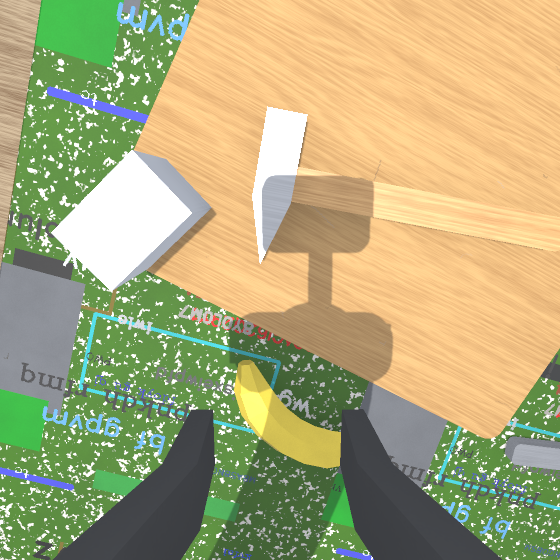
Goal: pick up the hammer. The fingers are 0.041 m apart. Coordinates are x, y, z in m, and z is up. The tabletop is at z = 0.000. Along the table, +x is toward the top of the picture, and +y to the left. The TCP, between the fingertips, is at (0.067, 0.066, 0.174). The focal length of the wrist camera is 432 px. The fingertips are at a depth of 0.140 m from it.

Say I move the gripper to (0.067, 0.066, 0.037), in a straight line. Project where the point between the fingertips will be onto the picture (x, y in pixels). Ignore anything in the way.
(277, 316)

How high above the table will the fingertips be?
0.037 m

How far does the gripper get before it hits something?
All the way

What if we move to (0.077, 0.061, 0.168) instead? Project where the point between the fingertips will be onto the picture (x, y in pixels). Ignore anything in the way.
(292, 399)

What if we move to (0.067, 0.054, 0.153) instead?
(310, 406)

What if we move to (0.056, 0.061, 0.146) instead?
(290, 422)

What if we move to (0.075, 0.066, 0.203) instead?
(277, 471)

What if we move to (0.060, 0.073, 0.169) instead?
(257, 448)

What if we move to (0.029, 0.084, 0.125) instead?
(238, 452)

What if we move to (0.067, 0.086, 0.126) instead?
(231, 375)

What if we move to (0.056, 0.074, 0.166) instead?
(254, 452)
